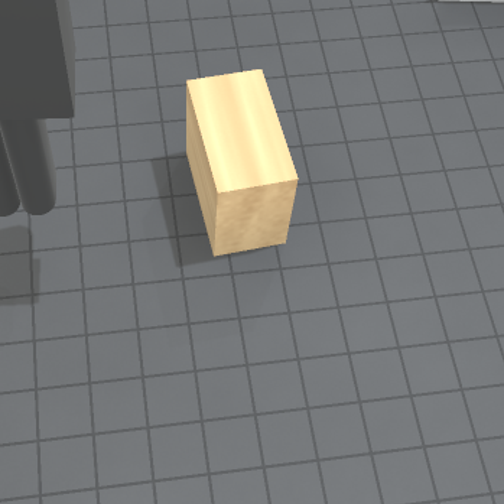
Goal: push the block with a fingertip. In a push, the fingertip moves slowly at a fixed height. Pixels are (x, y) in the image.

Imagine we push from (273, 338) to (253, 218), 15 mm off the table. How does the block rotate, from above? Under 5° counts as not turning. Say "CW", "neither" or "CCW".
neither
